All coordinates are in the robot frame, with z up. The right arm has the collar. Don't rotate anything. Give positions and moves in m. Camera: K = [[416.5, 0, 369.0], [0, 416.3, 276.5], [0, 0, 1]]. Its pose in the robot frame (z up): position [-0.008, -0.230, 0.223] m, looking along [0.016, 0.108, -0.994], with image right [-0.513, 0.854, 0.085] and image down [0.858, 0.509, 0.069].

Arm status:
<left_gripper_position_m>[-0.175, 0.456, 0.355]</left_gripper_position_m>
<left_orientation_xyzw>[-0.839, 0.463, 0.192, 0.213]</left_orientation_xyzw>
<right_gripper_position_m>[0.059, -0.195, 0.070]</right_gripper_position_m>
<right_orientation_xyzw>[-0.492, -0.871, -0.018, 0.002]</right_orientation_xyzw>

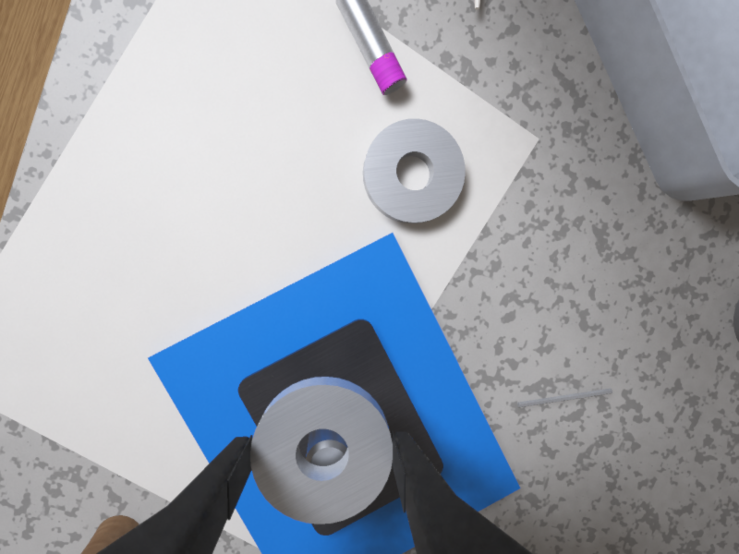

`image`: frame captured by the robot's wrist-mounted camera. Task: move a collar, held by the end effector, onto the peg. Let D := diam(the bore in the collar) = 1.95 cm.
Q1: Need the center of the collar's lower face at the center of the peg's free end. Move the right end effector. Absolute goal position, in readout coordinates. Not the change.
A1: [0.067, -0.188, 0.068]
